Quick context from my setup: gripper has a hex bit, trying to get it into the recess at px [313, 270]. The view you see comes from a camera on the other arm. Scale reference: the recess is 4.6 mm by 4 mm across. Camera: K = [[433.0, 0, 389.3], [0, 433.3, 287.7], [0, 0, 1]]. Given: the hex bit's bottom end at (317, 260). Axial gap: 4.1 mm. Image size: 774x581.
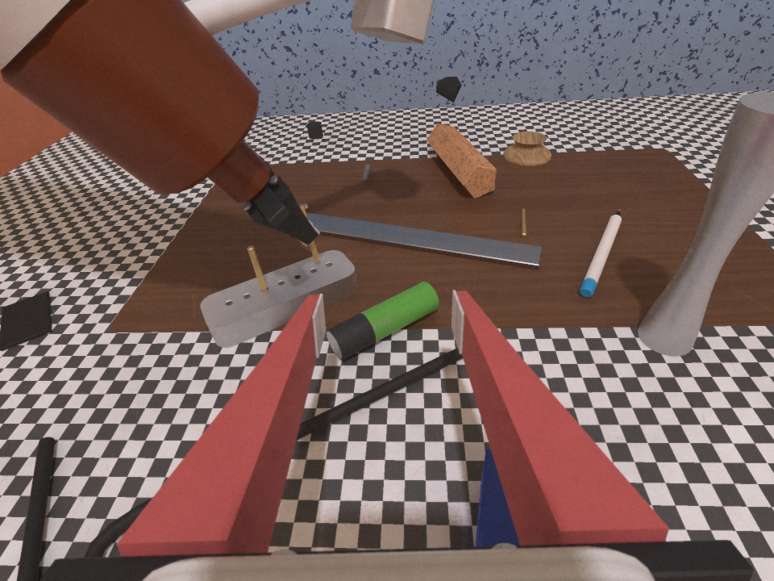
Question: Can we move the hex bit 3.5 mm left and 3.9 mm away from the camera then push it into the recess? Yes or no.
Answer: No. That move goes the wrong way. Tilt the hex bit's upper end 4 deg right and 15 deg toward the camera, pivoting on its bottom. Shift the hex bit 3.5 mm left and 3.9 mm toward the camera. Then guide it straight in.
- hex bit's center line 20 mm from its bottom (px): (308, 230)
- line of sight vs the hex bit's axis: 70 deg
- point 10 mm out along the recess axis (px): (310, 257)
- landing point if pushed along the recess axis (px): (318, 265)
